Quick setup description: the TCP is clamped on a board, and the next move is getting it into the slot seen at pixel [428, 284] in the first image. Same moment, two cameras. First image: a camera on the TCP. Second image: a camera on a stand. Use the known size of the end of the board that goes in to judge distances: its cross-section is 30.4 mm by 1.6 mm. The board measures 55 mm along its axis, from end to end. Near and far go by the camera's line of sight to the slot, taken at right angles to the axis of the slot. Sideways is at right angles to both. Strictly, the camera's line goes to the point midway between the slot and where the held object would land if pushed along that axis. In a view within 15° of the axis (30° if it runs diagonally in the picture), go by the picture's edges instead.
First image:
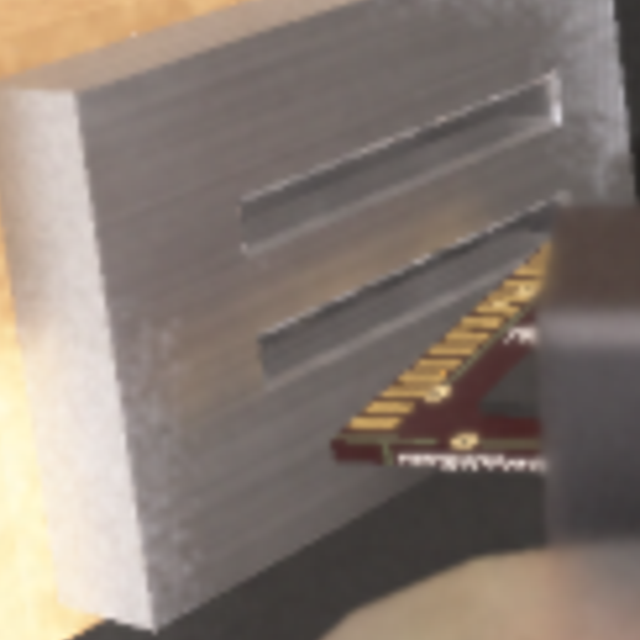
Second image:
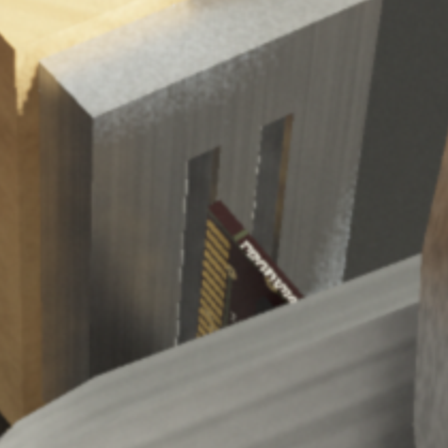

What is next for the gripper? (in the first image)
Swing the board's back end 7 degrees down in the image and 8 degrees closer to the camera, pivoting on its tip. Turn it 8 degrees clockwise, as seen from its back end. Move the board 3.7 mm up in the image and 2.0 mm farther from the camera. Then slide it straight in.

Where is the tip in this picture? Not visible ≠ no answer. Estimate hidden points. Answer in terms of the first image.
(450, 340)

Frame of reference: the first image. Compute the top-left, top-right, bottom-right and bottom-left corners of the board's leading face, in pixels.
(327, 440), (552, 235), (556, 254), (332, 462)

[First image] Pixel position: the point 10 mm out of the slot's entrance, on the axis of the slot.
(529, 298)

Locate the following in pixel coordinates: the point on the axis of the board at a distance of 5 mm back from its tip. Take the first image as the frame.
(508, 341)

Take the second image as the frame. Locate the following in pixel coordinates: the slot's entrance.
(196, 262)

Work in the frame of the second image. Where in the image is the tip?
(206, 278)

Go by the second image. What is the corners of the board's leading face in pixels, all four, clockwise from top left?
(206, 206), (219, 198), (205, 342), (194, 349)

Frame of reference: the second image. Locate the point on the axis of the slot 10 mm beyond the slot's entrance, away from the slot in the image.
(250, 319)

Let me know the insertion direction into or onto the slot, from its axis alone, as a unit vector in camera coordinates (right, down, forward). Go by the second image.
[-0.61, -0.63, 0.49]

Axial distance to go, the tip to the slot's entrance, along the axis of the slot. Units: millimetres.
5.0 mm

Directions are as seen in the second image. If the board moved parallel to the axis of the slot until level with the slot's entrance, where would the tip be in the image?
(179, 249)

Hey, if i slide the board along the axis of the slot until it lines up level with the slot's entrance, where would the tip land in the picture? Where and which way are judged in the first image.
(400, 332)

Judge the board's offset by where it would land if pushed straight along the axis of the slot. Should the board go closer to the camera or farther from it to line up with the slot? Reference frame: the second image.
Farther

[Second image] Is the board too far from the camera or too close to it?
Too close to the camera, by 4.2 mm.

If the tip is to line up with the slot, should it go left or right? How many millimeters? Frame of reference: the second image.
right, 0.5 mm
